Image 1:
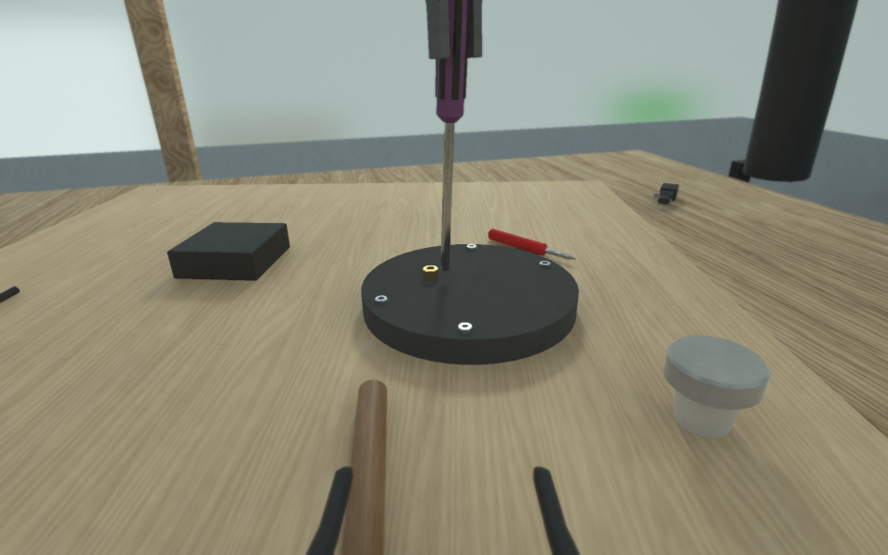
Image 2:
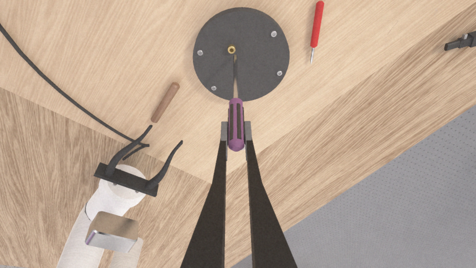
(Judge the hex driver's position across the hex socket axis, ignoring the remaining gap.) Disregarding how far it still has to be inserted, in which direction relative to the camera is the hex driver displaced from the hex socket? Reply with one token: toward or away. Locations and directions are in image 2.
away
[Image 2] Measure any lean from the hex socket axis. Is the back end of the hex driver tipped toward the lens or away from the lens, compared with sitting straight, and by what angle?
Away from the lens, 4°
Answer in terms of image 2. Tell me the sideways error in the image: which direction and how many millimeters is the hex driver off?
Right, 4 mm
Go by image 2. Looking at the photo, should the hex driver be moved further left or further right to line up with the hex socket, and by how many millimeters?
Further left, 4 mm
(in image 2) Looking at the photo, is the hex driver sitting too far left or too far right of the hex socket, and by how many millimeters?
Too far right, 4 mm
